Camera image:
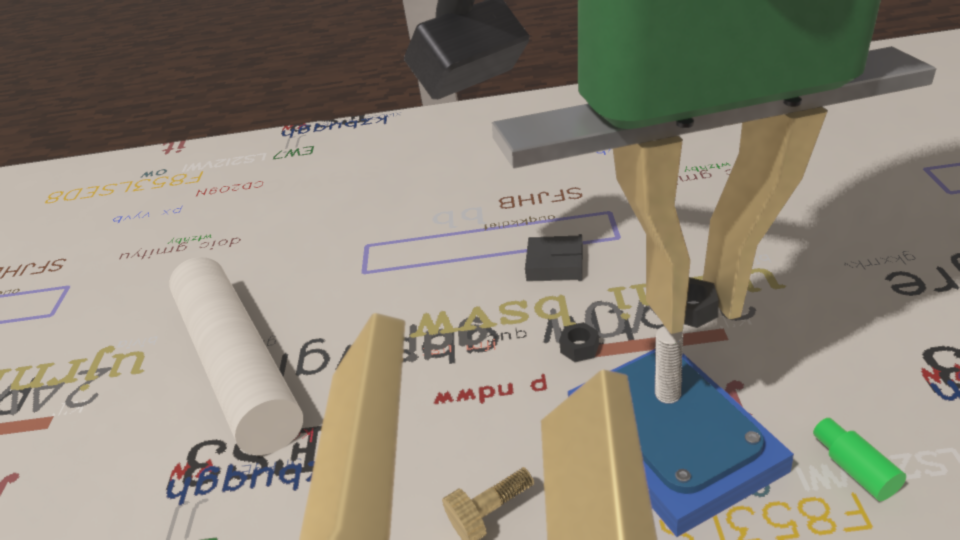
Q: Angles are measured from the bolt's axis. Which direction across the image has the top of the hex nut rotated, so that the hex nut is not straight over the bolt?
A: Left
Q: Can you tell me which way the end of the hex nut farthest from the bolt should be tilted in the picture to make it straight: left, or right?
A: Right
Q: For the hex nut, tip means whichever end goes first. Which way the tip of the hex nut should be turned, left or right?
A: It should be turned to the left.
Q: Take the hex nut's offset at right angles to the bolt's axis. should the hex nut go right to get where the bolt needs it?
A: no
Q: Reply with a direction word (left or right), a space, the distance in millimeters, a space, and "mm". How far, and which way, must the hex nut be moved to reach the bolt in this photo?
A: left 8.2 mm
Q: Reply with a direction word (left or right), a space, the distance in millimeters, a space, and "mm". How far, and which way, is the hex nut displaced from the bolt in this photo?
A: right 8.2 mm
